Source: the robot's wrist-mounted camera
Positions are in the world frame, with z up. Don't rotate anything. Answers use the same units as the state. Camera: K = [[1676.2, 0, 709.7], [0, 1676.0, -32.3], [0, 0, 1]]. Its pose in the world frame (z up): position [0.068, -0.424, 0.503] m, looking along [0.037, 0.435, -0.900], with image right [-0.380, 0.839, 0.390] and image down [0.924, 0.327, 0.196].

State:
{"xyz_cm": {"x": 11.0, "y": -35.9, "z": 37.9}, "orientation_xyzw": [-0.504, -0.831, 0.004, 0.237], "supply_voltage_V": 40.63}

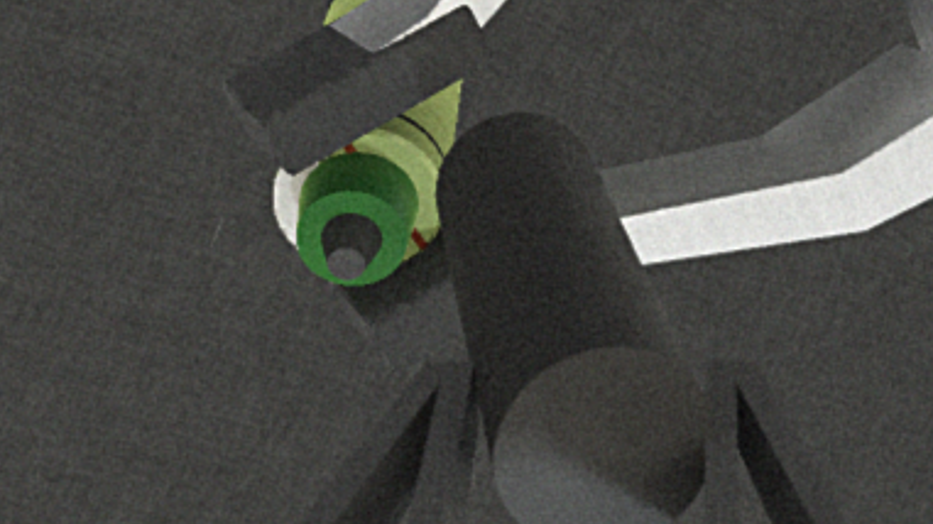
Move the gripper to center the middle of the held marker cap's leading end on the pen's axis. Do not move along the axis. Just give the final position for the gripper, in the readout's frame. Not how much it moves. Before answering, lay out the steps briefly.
Now at {"x": 11.0, "y": -35.9, "z": 37.9}
Move by {"x": 1.9, "y": -1.1, "z": -0.9}
x: 11.0 + 1.9 = 12.9
y: -35.9 - 1.1 = -37.0
z: 37.9 - 0.9 = 37.0
So: {"x": 12.9, "y": -37.0, "z": 37.0}
